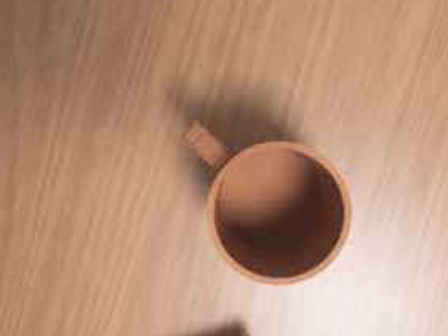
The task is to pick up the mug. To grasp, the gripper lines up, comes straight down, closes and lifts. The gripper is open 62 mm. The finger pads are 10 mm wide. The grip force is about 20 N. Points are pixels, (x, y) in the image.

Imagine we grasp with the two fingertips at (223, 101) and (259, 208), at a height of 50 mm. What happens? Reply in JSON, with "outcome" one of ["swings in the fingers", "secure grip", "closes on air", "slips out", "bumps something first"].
{"outcome": "secure grip"}
